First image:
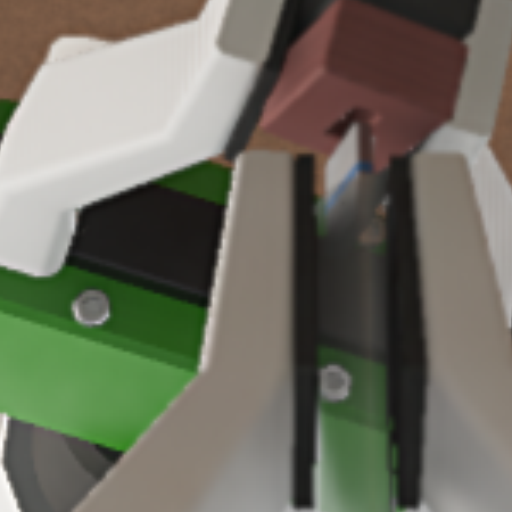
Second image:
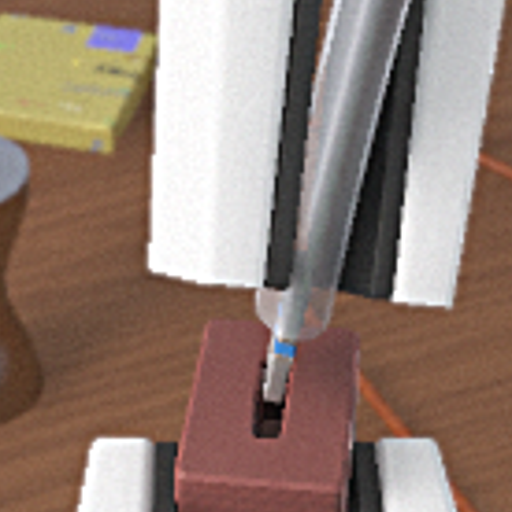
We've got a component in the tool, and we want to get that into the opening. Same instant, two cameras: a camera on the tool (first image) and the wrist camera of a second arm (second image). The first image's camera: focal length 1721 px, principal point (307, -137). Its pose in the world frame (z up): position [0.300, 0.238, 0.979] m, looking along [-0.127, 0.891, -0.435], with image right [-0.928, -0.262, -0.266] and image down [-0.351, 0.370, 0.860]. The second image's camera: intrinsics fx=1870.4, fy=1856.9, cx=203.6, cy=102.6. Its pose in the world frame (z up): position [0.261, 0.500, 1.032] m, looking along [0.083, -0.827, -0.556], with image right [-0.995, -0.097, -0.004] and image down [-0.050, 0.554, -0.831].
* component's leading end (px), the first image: (349, 144)
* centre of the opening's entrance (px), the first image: (351, 125)
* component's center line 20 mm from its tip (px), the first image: (352, 350)
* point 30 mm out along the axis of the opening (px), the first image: (264, 446)
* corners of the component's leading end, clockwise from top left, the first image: (356, 121), (372, 124), (341, 166), (326, 164)
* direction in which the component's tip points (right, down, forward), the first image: [0.00, -0.78, 0.63]
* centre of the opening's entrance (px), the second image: (271, 396)
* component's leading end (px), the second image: (274, 377)
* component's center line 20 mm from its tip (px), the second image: (333, 148)
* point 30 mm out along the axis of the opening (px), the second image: (276, 74)
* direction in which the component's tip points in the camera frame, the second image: [-0.21, 0.93, 0.31]
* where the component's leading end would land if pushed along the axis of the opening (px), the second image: (274, 395)
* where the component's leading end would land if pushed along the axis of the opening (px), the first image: (354, 125)
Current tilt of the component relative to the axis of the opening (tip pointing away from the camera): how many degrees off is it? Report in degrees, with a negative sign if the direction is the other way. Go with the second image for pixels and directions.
-13
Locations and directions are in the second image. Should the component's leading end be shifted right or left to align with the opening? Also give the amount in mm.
0.2 mm left
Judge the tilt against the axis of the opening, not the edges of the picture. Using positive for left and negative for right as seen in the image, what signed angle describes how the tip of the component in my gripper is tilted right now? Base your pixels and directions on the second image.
12°
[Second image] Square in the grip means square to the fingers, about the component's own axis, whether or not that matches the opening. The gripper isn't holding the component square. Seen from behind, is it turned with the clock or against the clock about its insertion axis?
It's turned with the clock.
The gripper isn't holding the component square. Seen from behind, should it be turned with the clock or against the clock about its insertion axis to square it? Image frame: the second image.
It should be turned against the clock.
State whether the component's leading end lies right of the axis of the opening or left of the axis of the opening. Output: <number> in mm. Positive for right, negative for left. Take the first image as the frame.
0.2
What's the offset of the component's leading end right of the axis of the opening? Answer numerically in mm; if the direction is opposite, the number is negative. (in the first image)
0.2
